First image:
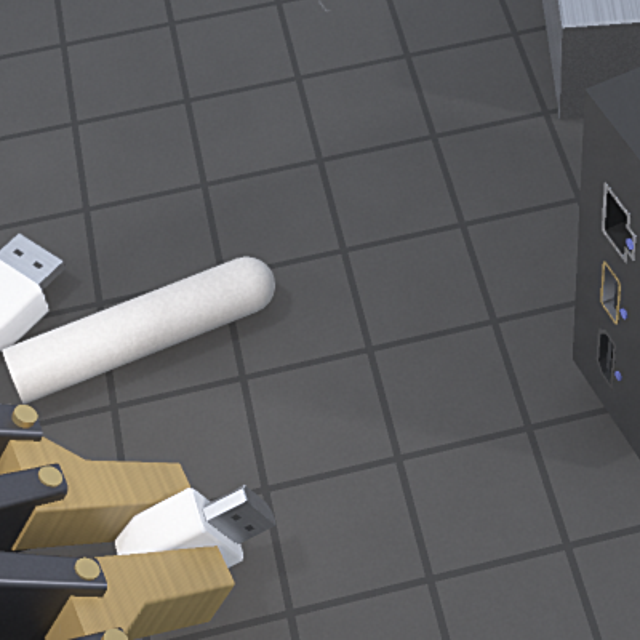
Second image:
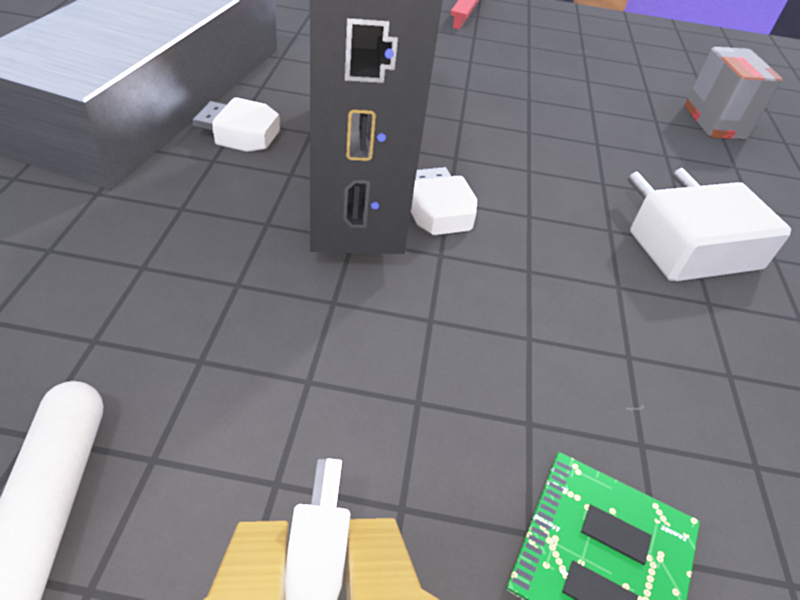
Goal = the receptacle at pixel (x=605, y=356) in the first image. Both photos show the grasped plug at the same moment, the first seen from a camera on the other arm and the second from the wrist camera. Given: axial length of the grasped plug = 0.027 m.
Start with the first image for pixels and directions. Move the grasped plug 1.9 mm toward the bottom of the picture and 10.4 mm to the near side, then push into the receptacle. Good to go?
Not yet. Swing the grasped plug's back end 3° toward the top of the picture and 20° to the near side, pivoting on its tip. Then make that move, and guide it straight in.
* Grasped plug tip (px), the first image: (259, 502)
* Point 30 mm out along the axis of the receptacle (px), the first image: (471, 417)
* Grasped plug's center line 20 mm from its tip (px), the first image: (169, 548)
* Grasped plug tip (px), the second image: (329, 464)
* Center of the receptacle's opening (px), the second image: (356, 204)
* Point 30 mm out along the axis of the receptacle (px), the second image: (359, 282)
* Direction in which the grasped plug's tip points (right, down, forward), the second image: [0.09, -0.90, 0.43]
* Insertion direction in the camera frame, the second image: [-0.07, -0.73, 0.68]
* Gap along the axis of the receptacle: 73.1 mm
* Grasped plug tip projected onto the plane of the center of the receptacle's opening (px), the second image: (330, 226)
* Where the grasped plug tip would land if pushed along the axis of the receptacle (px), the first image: (587, 353)
